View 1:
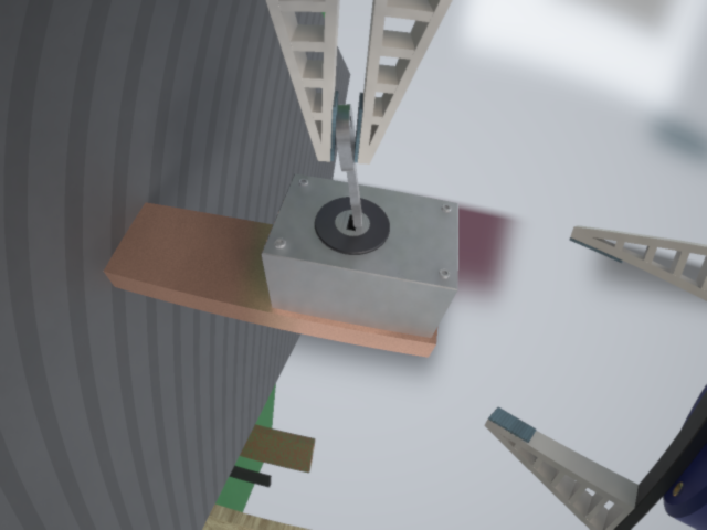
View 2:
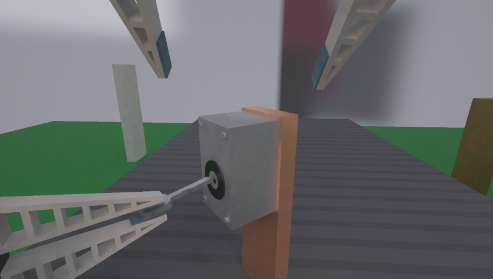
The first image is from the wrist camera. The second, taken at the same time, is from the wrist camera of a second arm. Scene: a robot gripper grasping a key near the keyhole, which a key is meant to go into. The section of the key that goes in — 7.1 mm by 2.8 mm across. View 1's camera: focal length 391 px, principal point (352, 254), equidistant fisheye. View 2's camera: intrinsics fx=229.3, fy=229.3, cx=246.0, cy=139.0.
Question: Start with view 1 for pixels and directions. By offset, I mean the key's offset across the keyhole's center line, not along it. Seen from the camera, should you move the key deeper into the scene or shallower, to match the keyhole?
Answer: Deeper
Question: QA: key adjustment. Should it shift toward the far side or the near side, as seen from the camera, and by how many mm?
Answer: Far side, 2 mm
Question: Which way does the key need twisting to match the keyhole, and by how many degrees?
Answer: Clockwise, 8°
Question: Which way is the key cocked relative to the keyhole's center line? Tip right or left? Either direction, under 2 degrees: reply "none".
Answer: right
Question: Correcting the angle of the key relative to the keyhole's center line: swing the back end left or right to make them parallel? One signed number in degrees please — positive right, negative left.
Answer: 10
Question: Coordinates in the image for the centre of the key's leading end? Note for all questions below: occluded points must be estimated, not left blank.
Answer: (358, 224)
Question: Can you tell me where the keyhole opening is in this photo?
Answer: (352, 222)
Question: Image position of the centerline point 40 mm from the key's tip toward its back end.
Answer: (346, 137)
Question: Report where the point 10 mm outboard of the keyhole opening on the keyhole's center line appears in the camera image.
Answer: (354, 204)
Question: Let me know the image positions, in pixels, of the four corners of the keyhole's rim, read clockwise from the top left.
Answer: (349, 214), (358, 216), (355, 231), (345, 229)
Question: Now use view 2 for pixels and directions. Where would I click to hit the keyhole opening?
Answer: (213, 180)
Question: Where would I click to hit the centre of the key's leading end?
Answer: (212, 178)
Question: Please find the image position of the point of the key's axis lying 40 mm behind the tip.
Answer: (154, 206)
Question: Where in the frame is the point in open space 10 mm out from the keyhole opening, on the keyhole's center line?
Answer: (200, 183)
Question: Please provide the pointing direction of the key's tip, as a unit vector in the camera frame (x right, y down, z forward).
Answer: [0.79, -0.33, 0.52]
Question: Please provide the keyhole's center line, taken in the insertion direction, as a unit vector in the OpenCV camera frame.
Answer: [0.82, -0.17, 0.55]
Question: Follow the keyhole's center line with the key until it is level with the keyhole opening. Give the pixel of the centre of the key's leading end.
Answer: (214, 177)
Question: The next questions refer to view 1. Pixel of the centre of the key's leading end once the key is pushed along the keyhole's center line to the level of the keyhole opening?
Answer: (358, 227)
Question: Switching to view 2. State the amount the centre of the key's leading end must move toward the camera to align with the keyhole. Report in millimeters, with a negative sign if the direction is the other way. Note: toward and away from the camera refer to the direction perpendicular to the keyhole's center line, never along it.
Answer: -3
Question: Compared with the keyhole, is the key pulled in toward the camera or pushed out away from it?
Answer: Pulled in
